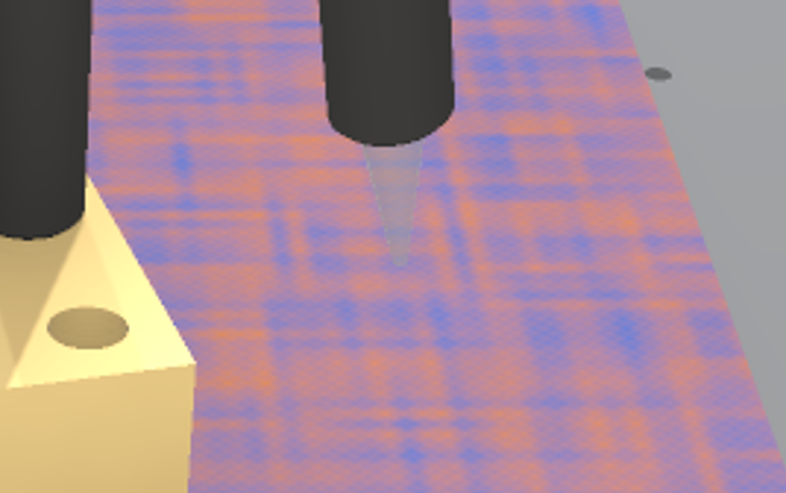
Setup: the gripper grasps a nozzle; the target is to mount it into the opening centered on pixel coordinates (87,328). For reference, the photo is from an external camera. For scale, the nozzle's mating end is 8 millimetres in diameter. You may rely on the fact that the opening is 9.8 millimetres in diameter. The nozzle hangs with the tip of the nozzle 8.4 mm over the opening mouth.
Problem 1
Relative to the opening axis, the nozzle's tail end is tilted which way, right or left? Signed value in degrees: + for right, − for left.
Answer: -8
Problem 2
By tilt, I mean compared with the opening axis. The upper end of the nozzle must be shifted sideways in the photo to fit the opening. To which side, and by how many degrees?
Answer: Right, 8°
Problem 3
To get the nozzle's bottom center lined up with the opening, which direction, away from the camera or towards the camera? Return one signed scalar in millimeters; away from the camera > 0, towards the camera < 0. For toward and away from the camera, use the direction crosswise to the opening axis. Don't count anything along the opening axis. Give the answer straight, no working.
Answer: -4.8
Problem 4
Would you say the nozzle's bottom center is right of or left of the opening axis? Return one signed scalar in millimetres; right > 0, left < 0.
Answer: +36.2
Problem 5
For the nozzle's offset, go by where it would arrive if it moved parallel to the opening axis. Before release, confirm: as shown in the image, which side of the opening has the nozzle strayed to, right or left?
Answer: Right
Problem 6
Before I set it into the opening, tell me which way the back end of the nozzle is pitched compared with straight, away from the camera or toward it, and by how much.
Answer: Toward the camera by 5°
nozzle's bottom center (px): (400, 262)
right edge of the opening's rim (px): (128, 330)
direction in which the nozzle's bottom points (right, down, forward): [0.17, 0.70, 0.69]
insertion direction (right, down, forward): [0.01, 0.76, 0.65]
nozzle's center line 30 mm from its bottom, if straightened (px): (425, 27)
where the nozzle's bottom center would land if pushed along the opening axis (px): (393, 324)
